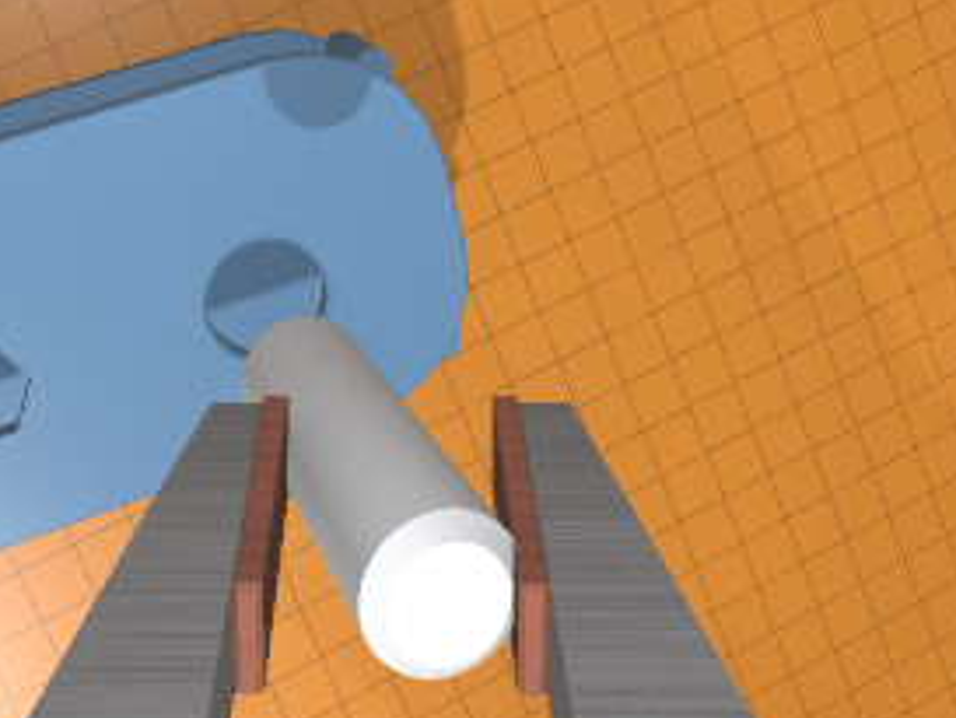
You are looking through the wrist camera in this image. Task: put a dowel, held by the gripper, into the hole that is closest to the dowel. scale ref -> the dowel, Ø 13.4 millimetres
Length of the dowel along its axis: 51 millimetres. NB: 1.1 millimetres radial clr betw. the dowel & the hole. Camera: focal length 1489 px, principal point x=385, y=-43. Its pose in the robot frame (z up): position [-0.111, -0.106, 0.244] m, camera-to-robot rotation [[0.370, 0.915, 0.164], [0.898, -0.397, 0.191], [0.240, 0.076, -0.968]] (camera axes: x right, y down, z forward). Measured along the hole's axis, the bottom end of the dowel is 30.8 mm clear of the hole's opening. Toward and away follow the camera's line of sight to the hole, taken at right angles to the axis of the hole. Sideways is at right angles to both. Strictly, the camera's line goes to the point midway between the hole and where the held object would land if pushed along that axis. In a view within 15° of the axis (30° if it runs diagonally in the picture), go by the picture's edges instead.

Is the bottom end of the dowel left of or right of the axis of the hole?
left
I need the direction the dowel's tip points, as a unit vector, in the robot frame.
[-0.02, -0.04, -1.00]
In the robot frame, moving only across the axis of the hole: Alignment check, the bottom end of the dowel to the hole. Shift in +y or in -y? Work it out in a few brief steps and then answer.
Move right ≈ 0.9 mm, along [-0.08, 1.00, 0.00]
Move away from the camera ≈ 2.2 mm, along [1.00, 0.08, 0.00]
y: 0.9 × 1.0 + 2.2 × 0.08 = 1.1 mm
Final answer: +y
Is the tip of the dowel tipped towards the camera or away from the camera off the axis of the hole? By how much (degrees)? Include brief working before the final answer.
If it were straight, the dowel would be seen about 22° from end-on
It's seen about 24° from end-on
Its rear end leans 24 - 22 = 2° away from the camera, so its tip points towards the camera
Final answer: 2° towards
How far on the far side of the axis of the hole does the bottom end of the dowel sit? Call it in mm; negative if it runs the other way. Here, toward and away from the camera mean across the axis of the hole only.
-2.2
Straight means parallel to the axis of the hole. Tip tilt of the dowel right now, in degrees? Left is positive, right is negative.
+2°
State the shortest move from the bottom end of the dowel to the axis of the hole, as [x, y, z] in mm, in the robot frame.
[2.1, 1.1, 0.0]
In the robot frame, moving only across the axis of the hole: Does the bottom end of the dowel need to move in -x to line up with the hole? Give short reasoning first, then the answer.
Move right ≈ 0.9 mm, along [-0.08, 1.00, 0.00]
Move away from the camera ≈ 2.2 mm, along [1.00, 0.08, 0.00]
x: 0.9 × -0.08 + 2.2 × 1.0 = 2.1 mm
Final answer: no
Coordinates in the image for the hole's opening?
x=268, y=300
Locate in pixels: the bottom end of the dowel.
x=299, y=372
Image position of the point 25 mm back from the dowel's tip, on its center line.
x=360, y=466
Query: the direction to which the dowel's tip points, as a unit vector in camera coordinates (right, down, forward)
[-0.28, -0.08, 0.96]
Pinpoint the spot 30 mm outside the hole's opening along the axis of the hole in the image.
x=314, y=382
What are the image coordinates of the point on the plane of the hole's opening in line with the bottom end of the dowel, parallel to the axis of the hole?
x=254, y=289
